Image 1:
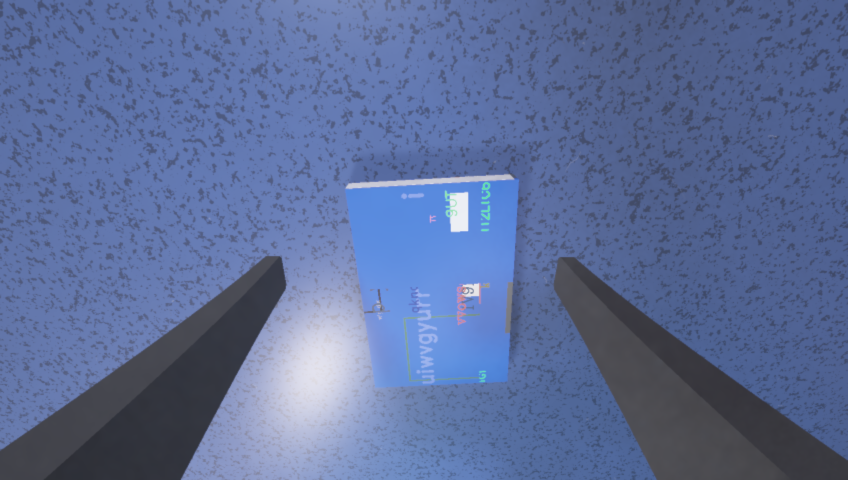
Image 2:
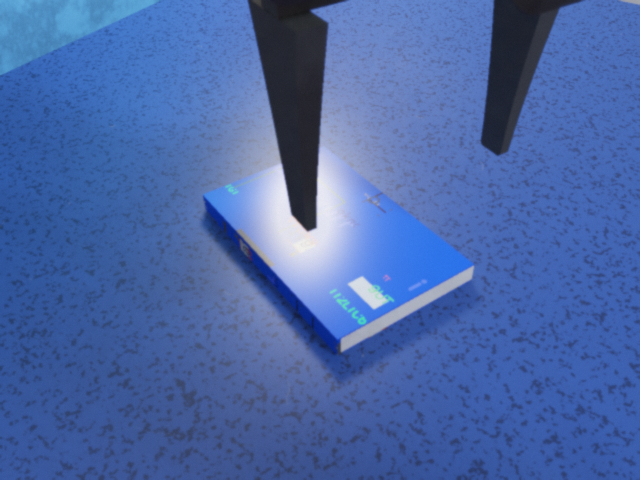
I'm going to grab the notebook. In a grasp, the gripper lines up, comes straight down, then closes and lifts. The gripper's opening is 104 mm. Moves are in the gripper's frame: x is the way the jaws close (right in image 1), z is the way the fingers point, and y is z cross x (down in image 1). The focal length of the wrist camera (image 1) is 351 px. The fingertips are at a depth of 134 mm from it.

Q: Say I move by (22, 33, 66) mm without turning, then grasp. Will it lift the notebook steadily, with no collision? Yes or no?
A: No

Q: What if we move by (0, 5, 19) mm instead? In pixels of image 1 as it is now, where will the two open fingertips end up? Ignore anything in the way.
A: (301, 260) and (538, 261)

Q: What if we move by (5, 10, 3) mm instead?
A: (303, 288) and (561, 289)

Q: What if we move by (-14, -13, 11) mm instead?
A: (253, 228) and (517, 229)

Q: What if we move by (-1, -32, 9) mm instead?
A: (274, 181) and (557, 183)

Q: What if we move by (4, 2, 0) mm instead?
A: (296, 276) and (565, 276)

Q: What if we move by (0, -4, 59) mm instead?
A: (322, 209) and (518, 210)
